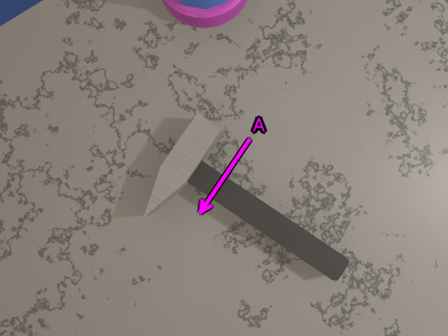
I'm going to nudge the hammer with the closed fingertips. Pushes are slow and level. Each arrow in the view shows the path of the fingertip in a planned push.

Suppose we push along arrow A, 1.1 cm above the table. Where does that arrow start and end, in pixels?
From (249, 139) to (200, 211)

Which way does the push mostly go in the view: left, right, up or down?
down

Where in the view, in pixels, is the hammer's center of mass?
(193, 166)

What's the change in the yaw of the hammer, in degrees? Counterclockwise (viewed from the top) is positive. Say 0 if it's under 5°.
-53
